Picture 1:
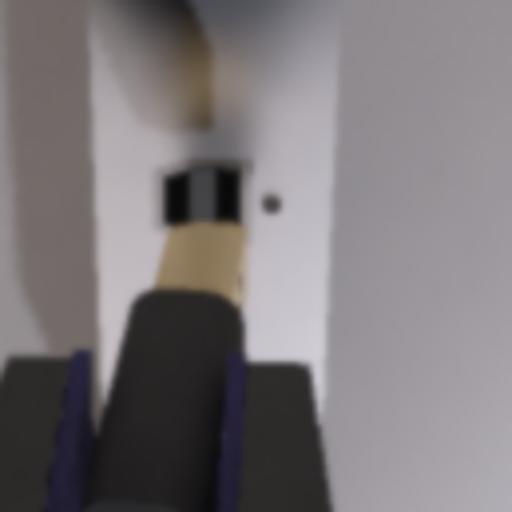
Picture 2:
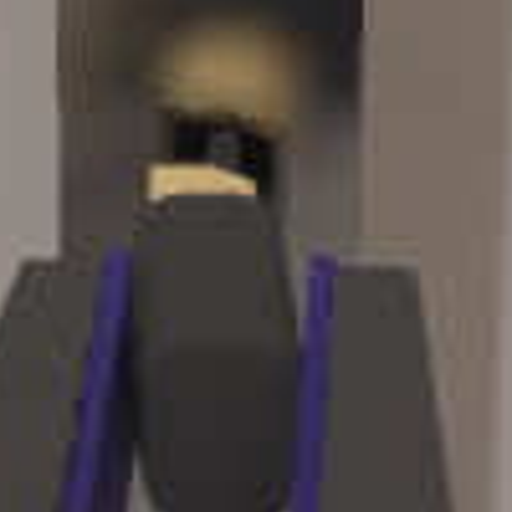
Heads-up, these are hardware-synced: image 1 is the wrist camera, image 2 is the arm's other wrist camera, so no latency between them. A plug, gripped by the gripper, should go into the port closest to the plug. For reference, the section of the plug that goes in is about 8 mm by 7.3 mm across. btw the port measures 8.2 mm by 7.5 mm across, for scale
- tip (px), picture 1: (208, 255)
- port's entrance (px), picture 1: (202, 201)
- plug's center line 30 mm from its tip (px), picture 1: (155, 484)
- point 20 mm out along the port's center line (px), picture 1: (191, 340)
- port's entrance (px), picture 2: (222, 174)
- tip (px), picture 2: (201, 218)
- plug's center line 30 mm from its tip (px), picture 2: (218, 383)
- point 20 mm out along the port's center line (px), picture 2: (204, 273)
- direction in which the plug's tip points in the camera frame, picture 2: [-0.10, -0.36, 0.93]
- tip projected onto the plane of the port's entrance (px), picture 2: (209, 178)
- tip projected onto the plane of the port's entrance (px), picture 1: (212, 199)
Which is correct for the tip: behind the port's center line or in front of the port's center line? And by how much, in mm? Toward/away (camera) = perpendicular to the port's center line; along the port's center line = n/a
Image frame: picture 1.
in front, 0.4 mm
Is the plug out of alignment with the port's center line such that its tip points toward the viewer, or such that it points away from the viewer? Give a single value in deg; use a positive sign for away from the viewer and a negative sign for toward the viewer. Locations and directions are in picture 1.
-1
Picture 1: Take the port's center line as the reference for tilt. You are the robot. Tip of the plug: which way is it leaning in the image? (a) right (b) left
a
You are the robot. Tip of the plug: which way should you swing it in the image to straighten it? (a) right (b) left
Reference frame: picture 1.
b
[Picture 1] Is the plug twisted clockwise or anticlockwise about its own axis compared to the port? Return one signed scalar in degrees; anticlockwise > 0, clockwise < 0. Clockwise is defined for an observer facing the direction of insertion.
1
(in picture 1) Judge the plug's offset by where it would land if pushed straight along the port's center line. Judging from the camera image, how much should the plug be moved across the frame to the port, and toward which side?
0.9 mm toward the left
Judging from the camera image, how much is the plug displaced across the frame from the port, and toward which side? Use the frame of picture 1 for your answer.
0.9 mm toward the right
